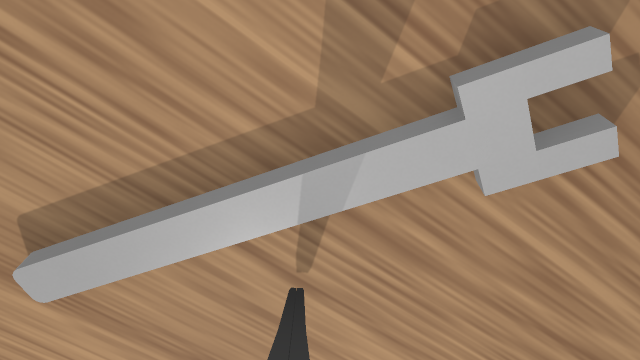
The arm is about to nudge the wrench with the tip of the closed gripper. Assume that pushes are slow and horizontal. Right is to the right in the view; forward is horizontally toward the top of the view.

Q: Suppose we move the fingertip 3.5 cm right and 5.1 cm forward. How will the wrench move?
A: It slides, and turns counterclockwise by about 5° (seen from above).
